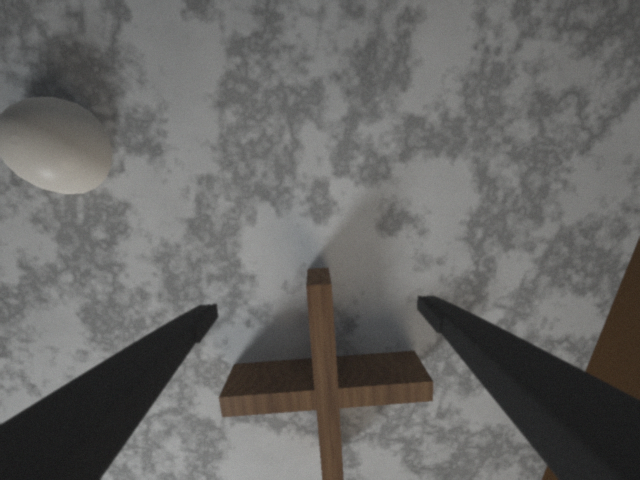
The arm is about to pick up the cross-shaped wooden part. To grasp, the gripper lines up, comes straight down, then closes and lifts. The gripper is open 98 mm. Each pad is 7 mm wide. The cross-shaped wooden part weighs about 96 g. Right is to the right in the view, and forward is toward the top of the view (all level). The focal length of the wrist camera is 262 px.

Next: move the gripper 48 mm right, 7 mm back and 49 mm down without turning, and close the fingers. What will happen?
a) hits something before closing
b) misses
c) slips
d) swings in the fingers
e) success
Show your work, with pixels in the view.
Open fingertips: (316, 286) and (458, 280)
Their height above the table: 18 mm
Way in: a finger hits the cross-shaped wooden part at (313, 301).
Answer: a

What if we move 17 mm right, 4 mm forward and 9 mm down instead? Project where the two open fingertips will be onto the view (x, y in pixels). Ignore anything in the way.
(257, 295) and (444, 288)

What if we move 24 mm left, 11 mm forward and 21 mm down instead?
(187, 274) and (362, 268)

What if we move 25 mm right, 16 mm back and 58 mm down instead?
(283, 293) and (418, 288)

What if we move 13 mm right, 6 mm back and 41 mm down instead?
(261, 289) and (411, 284)
